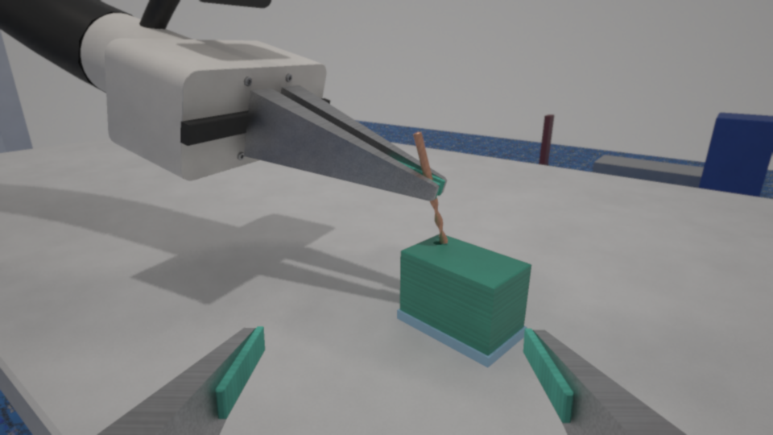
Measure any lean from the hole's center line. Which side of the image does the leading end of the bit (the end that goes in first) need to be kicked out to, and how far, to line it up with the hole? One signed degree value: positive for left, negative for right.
15.7°

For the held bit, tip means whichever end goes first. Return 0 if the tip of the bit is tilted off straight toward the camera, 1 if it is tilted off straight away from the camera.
0

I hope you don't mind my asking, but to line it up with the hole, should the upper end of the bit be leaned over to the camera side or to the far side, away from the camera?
Camera side

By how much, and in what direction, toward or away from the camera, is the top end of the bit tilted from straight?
5.6° away from the camera

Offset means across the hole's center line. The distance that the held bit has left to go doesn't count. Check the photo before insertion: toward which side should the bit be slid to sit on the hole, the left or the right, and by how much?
The left, 3.1 mm
